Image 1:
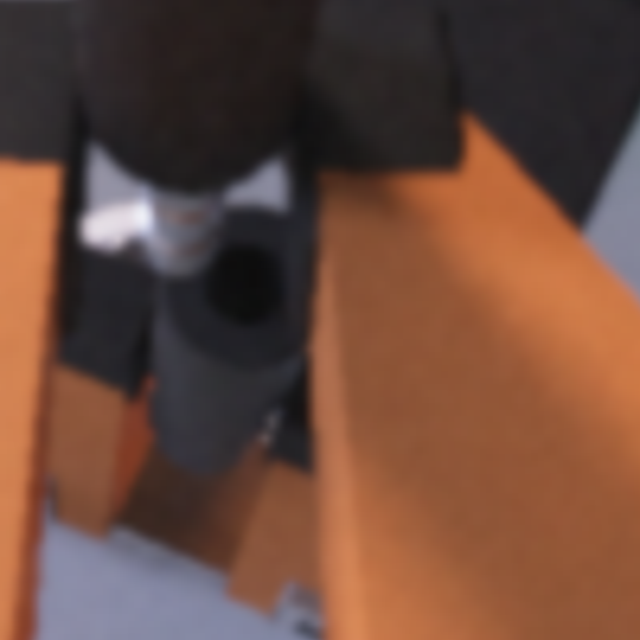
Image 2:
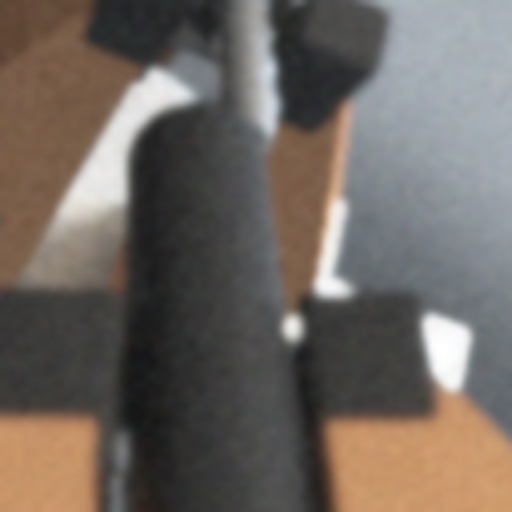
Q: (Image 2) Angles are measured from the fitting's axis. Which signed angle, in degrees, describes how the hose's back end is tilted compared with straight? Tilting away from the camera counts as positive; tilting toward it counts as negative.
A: -2.2°
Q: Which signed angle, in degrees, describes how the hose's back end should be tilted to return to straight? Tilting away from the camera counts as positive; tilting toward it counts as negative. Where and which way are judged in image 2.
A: +2.2°
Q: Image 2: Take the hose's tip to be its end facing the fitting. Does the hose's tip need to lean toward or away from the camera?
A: It needs to lean toward the camera.
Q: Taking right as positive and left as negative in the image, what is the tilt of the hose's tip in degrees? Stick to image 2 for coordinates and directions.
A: -1.8°
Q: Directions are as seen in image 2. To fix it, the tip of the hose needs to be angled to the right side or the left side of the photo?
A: It needs to be angled to the right side.
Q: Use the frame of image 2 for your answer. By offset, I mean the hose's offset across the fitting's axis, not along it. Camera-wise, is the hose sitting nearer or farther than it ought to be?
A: nearer
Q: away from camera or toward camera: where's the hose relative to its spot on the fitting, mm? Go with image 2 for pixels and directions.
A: toward camera, 1 mm
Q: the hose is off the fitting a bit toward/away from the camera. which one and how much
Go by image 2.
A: toward, 1 mm
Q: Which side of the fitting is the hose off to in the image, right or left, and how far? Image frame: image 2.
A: Left, 4 mm
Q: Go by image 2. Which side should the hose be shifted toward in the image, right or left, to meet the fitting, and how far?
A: Right, 4 mm
